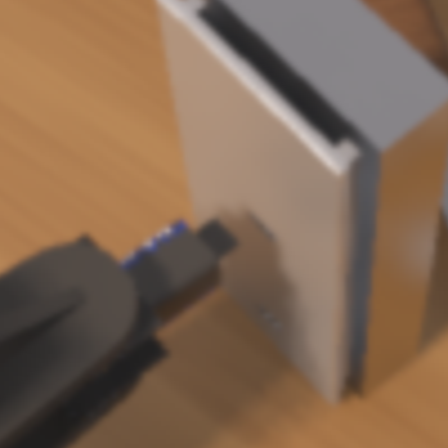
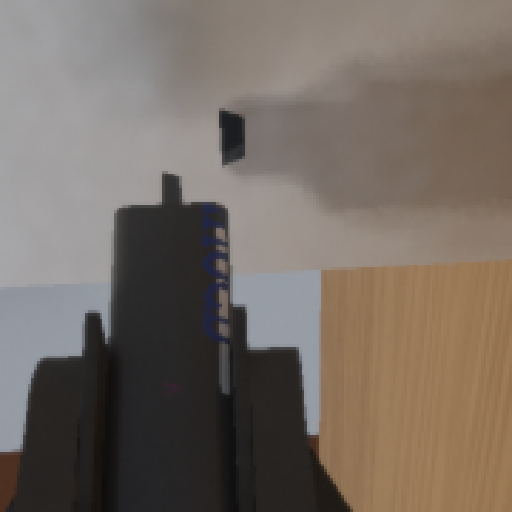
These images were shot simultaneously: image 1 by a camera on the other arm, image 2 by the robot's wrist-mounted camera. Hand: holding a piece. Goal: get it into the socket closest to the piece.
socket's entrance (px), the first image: (262, 226)
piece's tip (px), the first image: (228, 232)
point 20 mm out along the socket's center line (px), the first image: (173, 295)
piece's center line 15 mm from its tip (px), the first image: (158, 282)
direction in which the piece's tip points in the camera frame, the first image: [0.77, -0.55, 0.33]
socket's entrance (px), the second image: (232, 137)
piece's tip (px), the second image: (173, 193)
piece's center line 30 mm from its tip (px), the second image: (173, 468)
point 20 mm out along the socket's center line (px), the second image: (242, 293)
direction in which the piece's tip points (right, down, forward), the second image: [-0.03, -0.81, 0.58]
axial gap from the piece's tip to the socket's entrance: 6.9 mm
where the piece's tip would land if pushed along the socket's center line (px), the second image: (173, 144)
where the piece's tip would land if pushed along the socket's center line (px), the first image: (259, 208)
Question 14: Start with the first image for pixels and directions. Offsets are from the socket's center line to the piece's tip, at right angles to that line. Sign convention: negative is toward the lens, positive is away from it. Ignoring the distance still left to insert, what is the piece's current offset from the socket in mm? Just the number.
-5.5
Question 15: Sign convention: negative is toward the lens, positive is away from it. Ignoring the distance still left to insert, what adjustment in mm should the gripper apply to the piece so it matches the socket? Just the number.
5.5
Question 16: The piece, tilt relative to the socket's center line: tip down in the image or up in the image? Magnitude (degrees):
down, 2°
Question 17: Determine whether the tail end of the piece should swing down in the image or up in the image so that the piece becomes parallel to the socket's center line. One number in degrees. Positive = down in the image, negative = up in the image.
+2
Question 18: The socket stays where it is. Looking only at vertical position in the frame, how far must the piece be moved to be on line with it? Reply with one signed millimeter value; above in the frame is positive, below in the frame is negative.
-2.8 mm
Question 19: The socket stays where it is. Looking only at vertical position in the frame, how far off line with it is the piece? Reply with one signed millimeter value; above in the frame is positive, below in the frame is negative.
+2.8 mm
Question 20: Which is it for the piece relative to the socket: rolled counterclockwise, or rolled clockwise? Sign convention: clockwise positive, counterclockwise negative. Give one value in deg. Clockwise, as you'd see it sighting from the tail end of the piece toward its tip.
0
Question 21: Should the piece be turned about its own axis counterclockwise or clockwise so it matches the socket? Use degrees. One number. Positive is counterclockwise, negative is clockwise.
0
